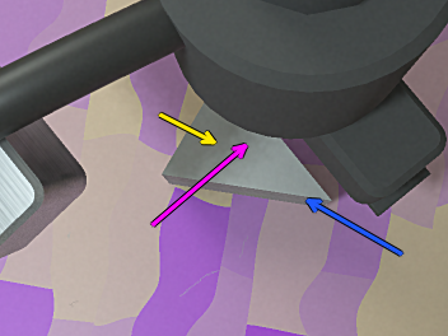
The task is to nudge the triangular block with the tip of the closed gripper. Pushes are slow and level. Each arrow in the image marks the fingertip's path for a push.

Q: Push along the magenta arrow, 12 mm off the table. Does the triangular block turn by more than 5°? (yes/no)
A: yes
